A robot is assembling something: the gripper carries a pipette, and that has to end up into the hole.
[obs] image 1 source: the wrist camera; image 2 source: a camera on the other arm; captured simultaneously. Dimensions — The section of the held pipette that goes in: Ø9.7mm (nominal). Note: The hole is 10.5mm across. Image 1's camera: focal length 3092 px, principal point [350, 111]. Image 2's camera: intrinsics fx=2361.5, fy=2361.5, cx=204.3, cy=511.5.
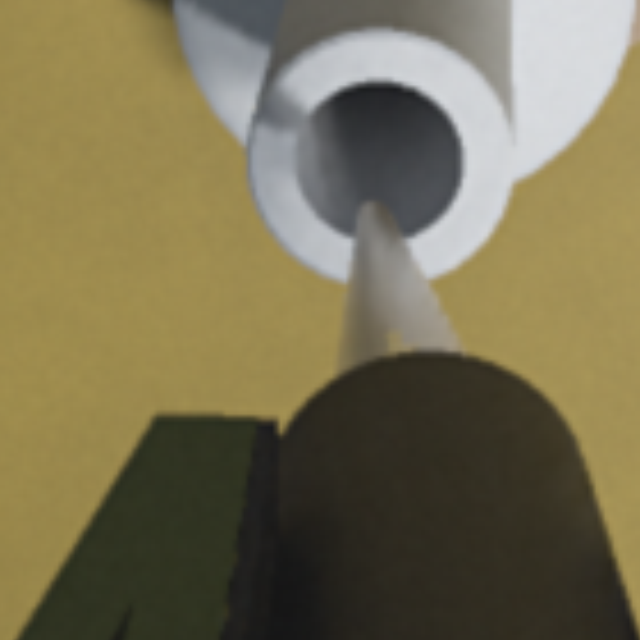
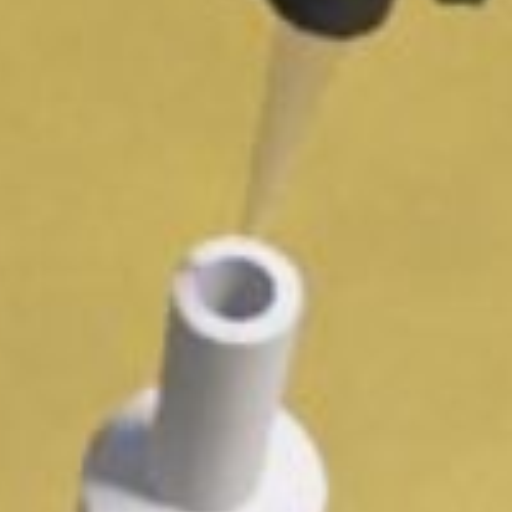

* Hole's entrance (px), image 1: [379, 162]
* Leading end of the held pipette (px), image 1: [373, 217]
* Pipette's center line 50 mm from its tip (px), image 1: [436, 567]
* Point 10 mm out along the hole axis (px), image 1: [372, 210]
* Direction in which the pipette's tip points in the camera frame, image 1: [-0.05, -0.26, 0.96]
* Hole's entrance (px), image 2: [236, 288]
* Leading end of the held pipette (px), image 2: [247, 231]
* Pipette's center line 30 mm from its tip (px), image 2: [300, 70]
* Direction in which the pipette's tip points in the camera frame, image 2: [-0.18, 0.51, 0.84]
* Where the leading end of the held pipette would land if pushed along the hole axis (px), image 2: [237, 288]
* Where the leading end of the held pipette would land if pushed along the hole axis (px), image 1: [381, 160]
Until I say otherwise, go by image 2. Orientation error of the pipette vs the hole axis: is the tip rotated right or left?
Left
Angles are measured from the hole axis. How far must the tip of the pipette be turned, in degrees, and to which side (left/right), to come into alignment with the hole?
5 degrees, right
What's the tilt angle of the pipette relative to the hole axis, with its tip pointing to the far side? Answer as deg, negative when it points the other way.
-1
